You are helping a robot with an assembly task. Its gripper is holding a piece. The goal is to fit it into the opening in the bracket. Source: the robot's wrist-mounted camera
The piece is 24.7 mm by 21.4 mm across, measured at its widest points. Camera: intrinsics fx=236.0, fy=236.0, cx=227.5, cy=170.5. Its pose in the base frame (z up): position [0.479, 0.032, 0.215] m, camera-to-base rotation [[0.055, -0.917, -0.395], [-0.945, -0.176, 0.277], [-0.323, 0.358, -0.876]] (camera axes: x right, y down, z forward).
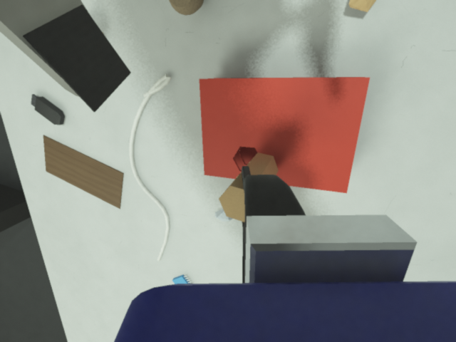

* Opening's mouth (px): [247, 159]
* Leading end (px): [263, 166]
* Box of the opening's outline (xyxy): [233, 146, 261, 172]
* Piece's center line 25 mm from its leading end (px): [254, 179]
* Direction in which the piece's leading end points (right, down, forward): [0.36, -0.37, 0.85]
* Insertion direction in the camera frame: [0.32, -0.36, 0.88]
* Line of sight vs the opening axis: 23.8°
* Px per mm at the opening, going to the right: 1.2
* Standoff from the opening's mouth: 6.2 mm
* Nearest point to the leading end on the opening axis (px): [245, 162]
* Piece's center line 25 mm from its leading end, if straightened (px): [256, 178]

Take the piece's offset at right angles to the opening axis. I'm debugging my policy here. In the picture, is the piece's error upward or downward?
Downward

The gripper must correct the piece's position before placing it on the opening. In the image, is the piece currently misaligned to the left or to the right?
To the right

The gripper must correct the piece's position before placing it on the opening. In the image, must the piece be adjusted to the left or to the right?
To the left

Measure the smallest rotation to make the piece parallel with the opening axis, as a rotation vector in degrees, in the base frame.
[2, 1, 0]

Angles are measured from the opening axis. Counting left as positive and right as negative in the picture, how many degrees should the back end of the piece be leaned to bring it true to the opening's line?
-2.5°

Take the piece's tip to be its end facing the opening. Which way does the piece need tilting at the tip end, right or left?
Left

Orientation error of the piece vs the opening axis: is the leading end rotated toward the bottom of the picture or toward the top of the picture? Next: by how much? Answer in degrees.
1.2° up

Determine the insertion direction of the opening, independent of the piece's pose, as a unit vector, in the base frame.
[0.00, 0.00, -1.00]

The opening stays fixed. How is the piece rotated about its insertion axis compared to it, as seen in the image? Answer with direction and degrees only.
clockwise 7.3 degrees

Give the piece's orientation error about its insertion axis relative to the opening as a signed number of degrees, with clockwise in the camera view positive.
7.3°

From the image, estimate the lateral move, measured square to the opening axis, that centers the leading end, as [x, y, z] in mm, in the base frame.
[1.2, 15.1, 0.0]
